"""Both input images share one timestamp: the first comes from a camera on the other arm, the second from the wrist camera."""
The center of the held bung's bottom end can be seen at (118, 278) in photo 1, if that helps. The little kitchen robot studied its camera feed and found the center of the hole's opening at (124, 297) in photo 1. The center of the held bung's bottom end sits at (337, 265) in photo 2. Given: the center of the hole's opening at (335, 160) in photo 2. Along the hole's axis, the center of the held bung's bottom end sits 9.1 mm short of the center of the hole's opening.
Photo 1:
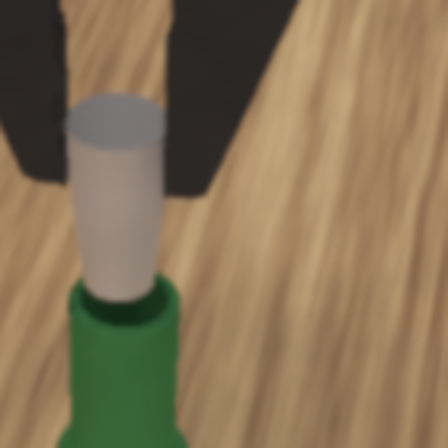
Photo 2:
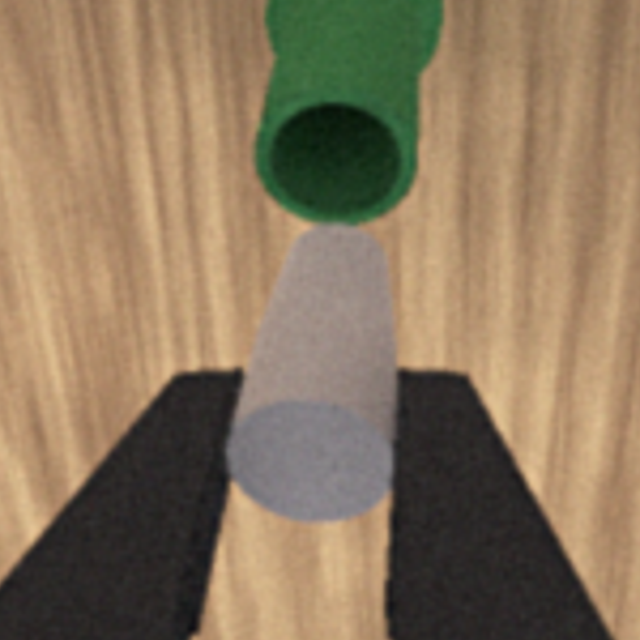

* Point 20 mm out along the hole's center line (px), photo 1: (125, 190)
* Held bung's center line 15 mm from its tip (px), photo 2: (323, 364)

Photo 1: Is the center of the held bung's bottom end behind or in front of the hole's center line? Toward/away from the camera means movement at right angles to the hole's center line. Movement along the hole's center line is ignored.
In front
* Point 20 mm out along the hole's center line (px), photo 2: (320, 276)
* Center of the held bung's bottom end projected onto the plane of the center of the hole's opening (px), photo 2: (343, 214)
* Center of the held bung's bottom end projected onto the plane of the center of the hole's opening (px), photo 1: (118, 326)
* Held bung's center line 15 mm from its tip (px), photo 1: (117, 194)

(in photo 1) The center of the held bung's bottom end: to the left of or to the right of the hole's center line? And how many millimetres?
0.9 mm left
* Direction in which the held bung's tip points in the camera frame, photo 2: [0.11, -0.50, 0.86]

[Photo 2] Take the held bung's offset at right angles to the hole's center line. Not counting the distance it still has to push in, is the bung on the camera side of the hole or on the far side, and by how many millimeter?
On the far side, 6.7 mm.

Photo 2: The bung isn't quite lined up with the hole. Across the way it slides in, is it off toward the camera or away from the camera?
away
